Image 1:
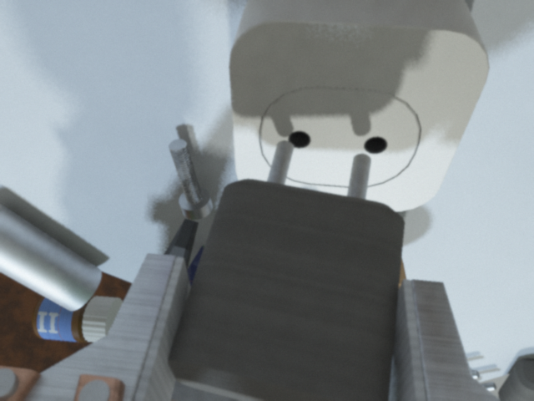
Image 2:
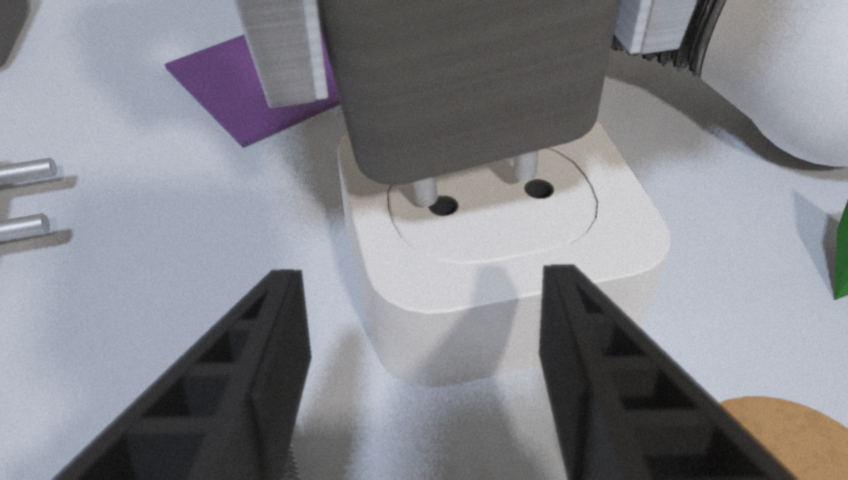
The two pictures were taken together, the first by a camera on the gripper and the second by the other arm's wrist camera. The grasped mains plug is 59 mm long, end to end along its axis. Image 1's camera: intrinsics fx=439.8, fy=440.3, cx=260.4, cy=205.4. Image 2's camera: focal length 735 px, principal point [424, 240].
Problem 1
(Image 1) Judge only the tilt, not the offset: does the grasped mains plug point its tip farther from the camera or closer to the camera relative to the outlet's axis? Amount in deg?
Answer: closer, 11 degrees
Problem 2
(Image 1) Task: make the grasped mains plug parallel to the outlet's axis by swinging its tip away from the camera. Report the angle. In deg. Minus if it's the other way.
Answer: +11
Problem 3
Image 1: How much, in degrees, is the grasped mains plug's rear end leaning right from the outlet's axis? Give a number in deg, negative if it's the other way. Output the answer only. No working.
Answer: -8
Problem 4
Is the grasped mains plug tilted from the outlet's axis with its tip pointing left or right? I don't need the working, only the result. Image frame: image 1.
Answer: right
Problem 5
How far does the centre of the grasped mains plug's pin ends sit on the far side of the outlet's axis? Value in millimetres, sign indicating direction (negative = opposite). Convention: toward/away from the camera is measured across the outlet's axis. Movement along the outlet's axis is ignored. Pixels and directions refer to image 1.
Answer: 0
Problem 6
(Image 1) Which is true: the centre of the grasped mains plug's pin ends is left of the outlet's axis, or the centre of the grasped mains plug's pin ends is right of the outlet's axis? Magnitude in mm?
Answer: left, 3 mm
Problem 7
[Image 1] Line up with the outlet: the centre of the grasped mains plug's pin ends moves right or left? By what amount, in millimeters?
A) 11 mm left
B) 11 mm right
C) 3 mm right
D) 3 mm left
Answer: C
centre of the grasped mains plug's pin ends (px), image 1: [323, 151]
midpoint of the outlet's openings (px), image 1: [337, 142]
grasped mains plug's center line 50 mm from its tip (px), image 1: [280, 356]
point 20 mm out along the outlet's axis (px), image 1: [336, 201]
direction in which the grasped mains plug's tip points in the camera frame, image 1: [0.24, -0.85, 0.47]
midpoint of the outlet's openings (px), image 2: [491, 197]
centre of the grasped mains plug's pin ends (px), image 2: [475, 185]
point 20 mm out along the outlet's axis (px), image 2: [498, 110]
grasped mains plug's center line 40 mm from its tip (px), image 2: [470, 20]
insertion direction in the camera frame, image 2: [0.01, 0.69, 0.72]
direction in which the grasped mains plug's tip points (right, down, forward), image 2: [0.08, 0.51, 0.86]
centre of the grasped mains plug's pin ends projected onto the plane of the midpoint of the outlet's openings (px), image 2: [474, 199]
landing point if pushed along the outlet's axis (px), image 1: [324, 141]
